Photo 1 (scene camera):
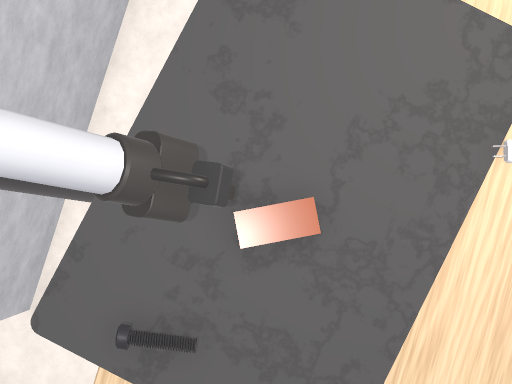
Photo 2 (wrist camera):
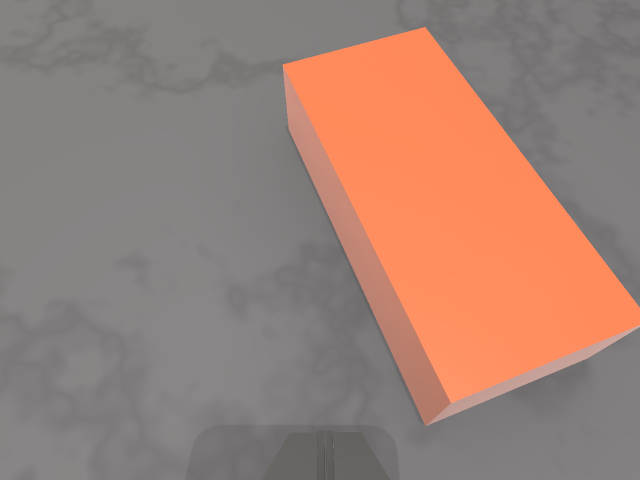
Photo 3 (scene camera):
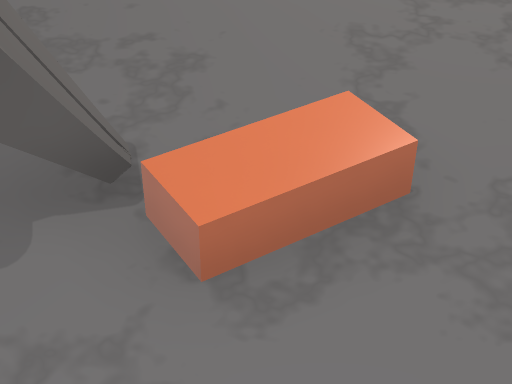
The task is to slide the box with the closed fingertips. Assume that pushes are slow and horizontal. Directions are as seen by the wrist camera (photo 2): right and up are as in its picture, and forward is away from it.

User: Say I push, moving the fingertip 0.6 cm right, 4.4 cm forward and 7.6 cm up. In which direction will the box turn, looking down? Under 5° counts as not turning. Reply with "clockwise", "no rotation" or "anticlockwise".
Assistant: clockwise

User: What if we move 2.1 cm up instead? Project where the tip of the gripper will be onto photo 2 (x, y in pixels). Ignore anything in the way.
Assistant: [325, 356]

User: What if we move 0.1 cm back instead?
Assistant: [325, 458]
